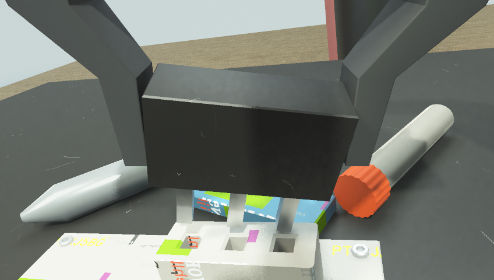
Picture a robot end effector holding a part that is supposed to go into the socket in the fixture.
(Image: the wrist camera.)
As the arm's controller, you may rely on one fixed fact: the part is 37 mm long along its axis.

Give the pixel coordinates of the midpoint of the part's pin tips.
x=234, y=221
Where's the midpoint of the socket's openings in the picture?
x=235, y=241
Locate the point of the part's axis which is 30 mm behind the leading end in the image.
x=248, y=120
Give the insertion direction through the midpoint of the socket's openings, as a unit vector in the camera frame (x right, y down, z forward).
[0.17, 0.89, 0.41]
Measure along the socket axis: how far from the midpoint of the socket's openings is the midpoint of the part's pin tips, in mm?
4.4 mm
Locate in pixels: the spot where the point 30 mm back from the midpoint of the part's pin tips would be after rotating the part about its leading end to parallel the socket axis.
x=207, y=107
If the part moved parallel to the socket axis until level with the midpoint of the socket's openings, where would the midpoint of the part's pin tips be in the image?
x=237, y=235
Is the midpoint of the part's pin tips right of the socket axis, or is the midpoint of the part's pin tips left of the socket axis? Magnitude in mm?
right, 0.8 mm
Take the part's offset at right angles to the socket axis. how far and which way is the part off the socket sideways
0.8 mm right
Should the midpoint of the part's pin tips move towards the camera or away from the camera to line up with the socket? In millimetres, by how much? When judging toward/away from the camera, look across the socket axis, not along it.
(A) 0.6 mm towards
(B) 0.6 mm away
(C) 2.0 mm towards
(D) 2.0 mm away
C
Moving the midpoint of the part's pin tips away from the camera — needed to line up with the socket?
no
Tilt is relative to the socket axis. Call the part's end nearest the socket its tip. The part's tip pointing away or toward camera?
away
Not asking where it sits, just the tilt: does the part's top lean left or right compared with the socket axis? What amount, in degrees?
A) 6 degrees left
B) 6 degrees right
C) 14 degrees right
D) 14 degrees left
C
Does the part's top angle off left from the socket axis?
no
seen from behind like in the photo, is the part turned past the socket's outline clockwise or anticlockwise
anticlockwise
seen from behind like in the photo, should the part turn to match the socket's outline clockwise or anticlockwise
clockwise
